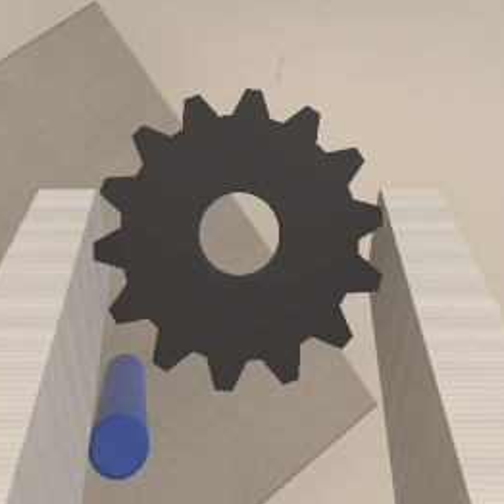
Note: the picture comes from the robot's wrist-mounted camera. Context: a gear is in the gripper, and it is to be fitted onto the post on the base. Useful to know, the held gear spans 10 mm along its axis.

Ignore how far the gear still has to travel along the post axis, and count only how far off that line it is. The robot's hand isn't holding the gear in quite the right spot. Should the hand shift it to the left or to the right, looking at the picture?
It should shift it to the left.
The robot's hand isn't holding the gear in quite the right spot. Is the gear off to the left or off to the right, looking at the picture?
It's off to the right.
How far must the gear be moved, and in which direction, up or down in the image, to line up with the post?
27.0 mm down
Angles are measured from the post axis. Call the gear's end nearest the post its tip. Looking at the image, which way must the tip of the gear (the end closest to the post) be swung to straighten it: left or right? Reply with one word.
left
